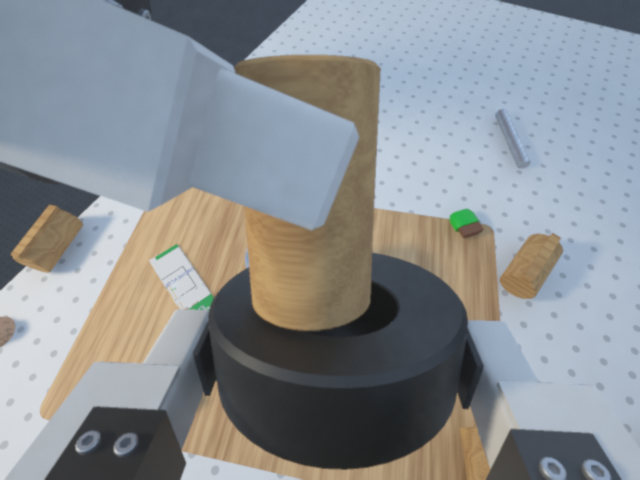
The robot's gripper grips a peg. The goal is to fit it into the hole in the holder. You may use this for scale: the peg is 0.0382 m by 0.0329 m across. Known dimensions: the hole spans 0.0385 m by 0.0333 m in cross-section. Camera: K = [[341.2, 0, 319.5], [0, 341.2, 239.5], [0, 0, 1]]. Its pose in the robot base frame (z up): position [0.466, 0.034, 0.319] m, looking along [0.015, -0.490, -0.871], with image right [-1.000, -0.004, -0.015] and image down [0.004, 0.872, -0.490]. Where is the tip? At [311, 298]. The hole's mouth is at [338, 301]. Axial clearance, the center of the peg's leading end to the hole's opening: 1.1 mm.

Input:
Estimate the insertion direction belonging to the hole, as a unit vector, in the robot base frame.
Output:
[0.00, 0.65, -0.76]
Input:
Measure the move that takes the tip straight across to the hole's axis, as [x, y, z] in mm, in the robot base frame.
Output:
[-7.8, -0.5, -0.5]
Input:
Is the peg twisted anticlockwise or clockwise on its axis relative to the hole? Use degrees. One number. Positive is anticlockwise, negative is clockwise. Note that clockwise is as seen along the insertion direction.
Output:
-15.8
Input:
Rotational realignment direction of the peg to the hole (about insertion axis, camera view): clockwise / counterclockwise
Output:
counterclockwise
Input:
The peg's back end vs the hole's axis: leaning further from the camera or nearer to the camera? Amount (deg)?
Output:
0.1° nearer
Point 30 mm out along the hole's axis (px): [340, 198]
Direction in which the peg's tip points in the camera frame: [0.01, 0.94, 0.34]
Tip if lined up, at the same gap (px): [338, 297]
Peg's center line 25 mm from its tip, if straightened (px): [309, 213]
